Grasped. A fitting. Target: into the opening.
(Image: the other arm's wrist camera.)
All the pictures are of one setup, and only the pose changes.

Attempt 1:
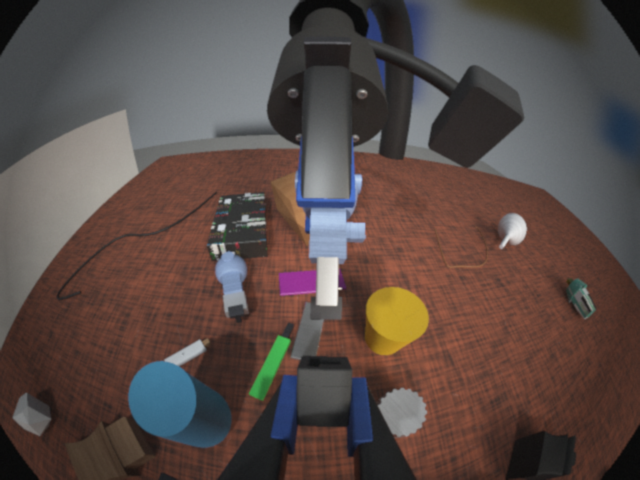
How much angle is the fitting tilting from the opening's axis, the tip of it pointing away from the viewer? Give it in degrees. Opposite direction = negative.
0
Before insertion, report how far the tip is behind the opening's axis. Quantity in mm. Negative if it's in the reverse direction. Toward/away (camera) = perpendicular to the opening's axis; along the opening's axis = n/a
0.0
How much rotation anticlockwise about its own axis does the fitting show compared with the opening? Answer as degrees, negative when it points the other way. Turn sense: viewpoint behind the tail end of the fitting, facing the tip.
0
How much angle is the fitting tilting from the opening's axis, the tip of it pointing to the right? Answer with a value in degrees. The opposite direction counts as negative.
0
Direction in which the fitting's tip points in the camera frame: [-0.03, 0.97, -0.24]

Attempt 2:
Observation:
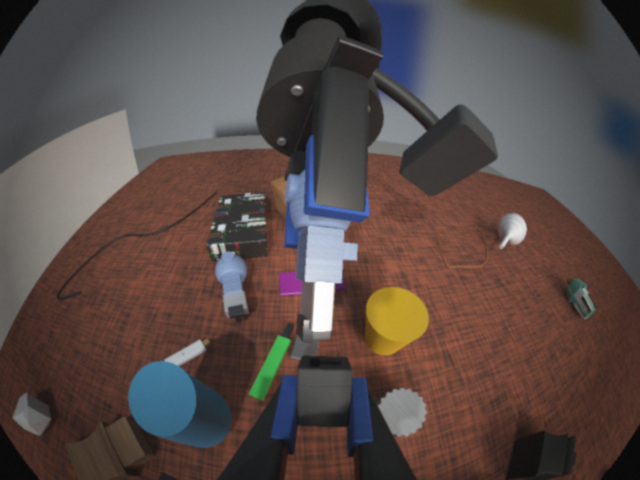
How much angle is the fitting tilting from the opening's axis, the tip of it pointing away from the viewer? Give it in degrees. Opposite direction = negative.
7
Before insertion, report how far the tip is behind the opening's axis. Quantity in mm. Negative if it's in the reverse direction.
0.3
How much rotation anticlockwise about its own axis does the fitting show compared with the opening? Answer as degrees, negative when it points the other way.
20
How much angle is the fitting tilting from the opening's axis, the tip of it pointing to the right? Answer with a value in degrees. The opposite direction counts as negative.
-2
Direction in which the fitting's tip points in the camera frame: [-0.06, 0.99, -0.12]

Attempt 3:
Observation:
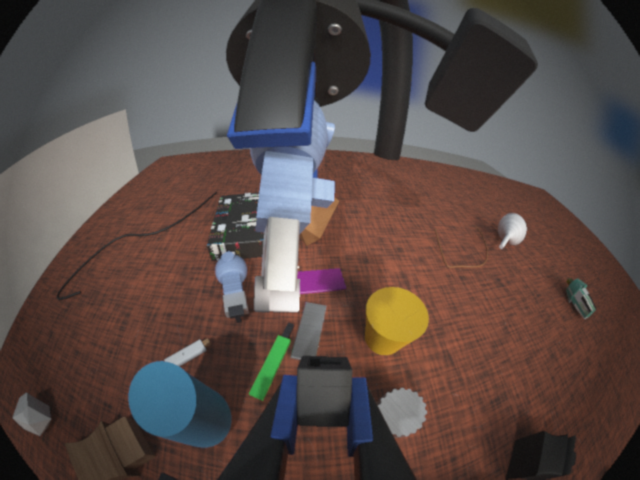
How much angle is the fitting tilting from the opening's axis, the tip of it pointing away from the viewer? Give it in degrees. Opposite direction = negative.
2
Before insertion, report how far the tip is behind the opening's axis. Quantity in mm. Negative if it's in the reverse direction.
-27.0
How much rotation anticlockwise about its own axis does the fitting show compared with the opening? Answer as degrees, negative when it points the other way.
18
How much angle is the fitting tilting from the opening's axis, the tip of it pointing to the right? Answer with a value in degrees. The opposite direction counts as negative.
0
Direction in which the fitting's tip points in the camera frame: [-0.03, 0.98, -0.21]

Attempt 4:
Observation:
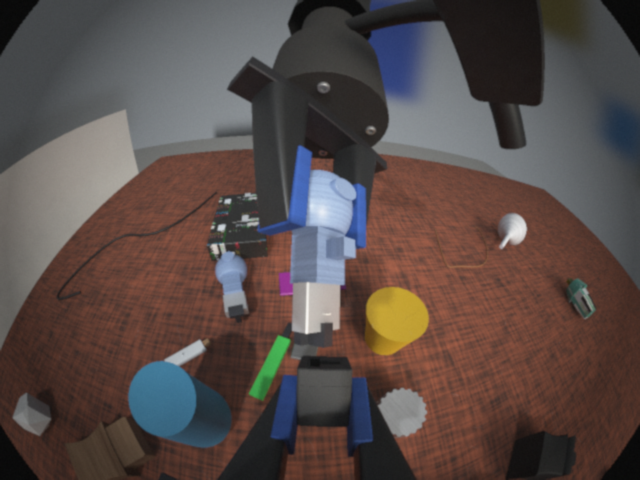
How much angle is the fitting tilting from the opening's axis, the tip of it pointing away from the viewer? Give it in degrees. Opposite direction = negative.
0
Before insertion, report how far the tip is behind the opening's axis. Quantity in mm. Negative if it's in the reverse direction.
-4.6
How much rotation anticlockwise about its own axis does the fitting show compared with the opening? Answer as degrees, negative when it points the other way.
-42
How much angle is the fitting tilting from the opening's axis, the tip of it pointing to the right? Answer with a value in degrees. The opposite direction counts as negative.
0
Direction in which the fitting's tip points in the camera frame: [-0.02, 0.97, -0.25]

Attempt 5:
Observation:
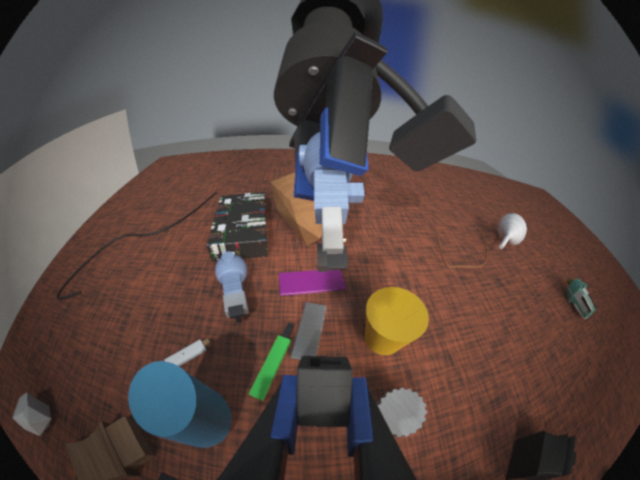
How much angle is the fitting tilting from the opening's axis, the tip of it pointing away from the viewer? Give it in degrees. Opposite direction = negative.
-6
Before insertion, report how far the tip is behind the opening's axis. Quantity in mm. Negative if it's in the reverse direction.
0.0
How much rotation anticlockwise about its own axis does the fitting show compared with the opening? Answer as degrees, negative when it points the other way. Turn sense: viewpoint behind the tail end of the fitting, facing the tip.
0
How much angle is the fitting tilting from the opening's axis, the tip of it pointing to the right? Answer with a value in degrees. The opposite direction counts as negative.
2
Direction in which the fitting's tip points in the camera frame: [0.01, 0.94, -0.34]

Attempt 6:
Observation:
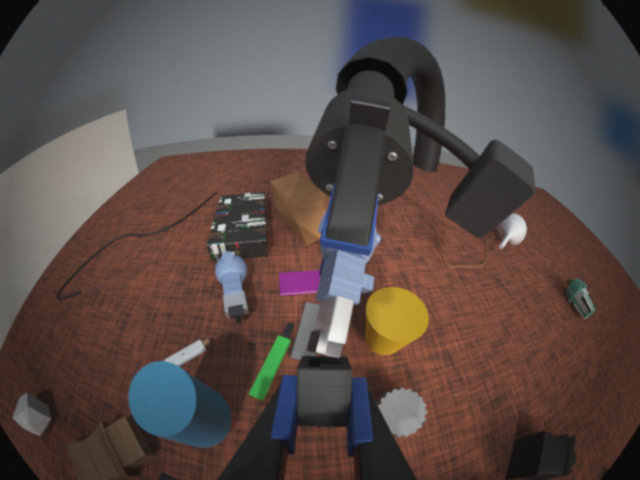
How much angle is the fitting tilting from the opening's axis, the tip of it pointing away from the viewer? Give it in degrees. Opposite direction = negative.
-14
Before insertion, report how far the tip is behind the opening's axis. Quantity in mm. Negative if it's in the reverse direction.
1.5
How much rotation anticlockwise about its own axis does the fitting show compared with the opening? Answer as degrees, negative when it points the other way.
21
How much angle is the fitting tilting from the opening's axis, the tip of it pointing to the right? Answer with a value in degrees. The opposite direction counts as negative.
-11
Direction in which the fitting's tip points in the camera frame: [-0.22, 0.86, -0.46]

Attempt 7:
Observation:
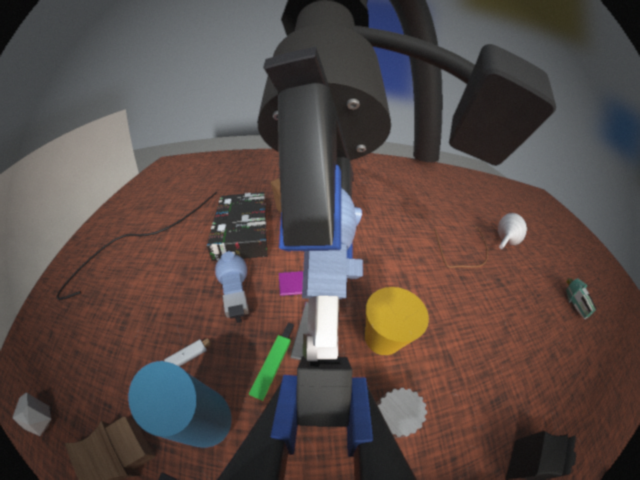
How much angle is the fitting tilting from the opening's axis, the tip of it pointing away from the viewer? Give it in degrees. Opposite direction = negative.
-5
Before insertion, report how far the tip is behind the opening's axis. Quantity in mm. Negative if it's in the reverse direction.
-5.1
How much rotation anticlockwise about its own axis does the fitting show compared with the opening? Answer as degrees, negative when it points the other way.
13
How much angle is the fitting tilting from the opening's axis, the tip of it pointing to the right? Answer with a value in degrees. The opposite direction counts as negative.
0
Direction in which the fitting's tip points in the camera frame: [-0.04, 0.95, -0.32]
